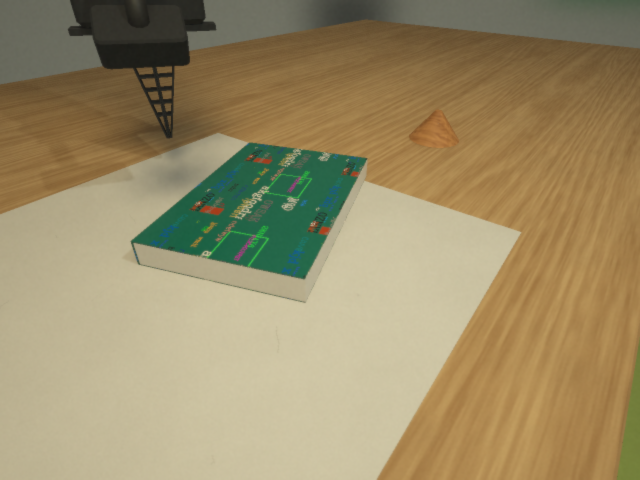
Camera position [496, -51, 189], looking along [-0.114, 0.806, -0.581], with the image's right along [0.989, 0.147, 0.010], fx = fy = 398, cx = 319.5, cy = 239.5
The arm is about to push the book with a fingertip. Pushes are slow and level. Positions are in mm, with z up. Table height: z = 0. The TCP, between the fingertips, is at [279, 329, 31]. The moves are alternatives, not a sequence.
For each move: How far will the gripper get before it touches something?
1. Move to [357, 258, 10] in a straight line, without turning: About 85 mm
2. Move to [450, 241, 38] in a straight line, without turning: All the way
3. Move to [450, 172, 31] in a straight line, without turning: All the way
